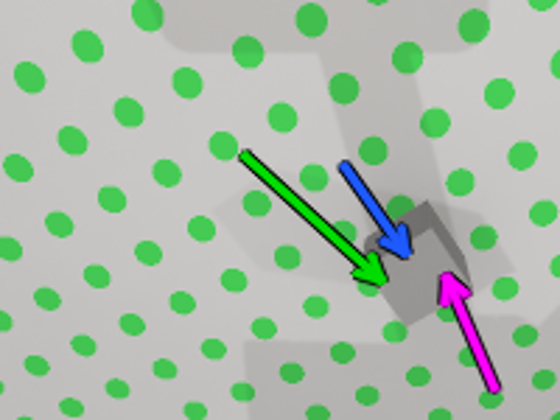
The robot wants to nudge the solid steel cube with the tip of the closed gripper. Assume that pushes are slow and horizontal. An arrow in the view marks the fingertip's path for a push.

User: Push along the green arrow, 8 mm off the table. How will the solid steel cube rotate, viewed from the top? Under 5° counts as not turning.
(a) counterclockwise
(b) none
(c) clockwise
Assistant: a
